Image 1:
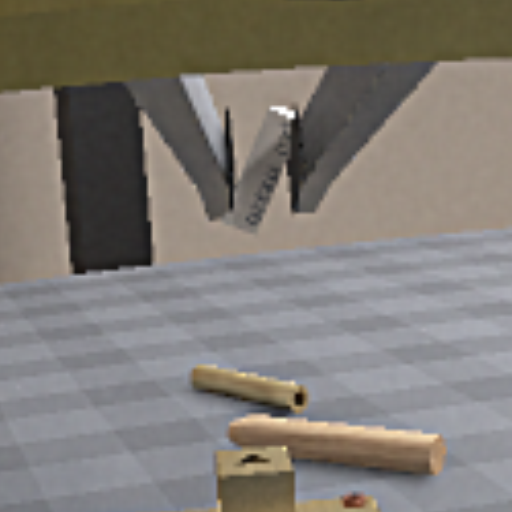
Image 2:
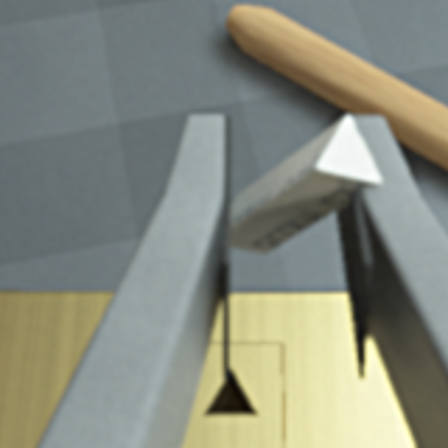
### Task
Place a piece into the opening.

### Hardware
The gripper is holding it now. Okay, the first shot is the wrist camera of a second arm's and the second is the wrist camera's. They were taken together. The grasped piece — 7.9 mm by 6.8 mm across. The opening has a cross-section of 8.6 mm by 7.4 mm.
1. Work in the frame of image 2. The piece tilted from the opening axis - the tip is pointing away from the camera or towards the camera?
Away

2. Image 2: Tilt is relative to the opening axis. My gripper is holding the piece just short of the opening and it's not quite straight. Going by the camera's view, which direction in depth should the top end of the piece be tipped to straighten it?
Away from the camera

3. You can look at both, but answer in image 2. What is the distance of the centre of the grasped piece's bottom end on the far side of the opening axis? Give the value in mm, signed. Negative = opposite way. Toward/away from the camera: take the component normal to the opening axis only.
0

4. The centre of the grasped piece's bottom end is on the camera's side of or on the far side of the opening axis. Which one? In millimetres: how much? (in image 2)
0 mm

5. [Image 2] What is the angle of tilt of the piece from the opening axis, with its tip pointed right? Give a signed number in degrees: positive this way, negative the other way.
-25
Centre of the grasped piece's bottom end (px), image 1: [237, 226]
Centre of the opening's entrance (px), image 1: [252, 459]
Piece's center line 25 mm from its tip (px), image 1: [282, 120]
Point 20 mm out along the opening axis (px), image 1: [247, 373]
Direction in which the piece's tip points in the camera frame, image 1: [-0.35, 0.82, 0.45]
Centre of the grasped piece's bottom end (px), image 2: [237, 230]
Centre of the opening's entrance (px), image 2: [231, 399]
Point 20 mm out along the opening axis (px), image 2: [232, 344]
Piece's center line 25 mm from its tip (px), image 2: [340, 160]
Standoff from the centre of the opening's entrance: 53 mm
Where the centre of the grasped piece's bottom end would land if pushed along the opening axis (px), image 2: [232, 399]
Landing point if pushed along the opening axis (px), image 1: [253, 459]
